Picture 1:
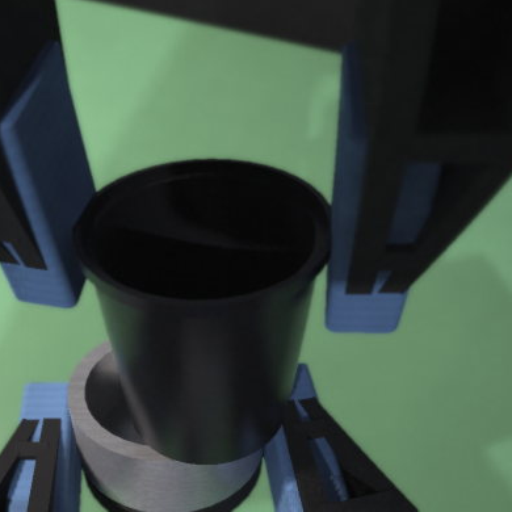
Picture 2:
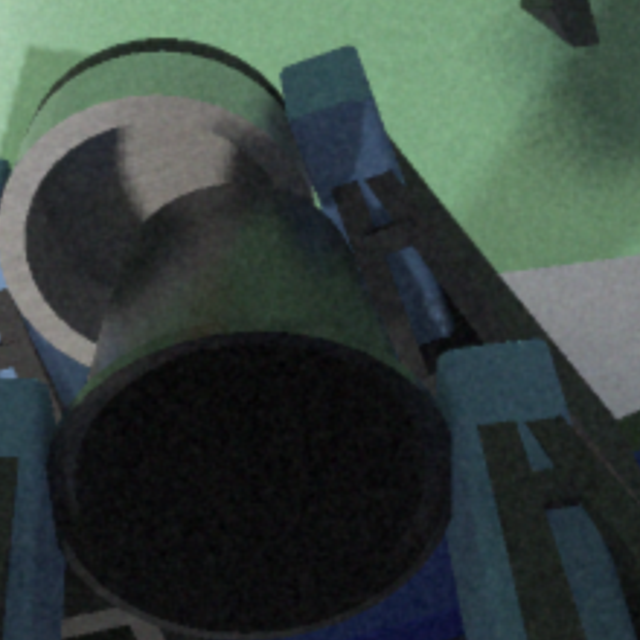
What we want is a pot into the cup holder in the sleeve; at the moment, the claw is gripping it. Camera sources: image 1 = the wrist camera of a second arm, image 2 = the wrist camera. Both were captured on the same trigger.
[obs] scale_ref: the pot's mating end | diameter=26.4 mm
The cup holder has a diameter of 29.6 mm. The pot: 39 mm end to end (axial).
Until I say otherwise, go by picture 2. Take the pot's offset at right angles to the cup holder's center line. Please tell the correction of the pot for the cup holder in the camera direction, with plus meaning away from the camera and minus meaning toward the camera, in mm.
-4.3 mm
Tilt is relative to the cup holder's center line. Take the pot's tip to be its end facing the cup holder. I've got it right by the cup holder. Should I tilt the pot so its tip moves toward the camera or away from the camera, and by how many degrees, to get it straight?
Tip away from the camera, 3°
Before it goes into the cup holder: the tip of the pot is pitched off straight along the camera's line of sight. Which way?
Toward the lens
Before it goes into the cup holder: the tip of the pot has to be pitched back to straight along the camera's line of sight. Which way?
Away from the lens
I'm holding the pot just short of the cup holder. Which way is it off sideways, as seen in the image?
Right.
